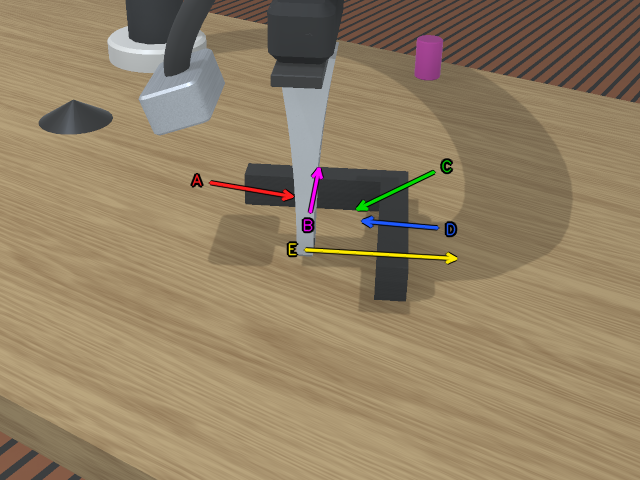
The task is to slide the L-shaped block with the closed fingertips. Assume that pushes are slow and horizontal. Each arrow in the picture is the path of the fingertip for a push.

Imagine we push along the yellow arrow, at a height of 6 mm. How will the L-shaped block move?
It slides, and turns counterclockwise by about 35° (seen from above).

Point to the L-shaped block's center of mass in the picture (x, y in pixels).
[357, 210]
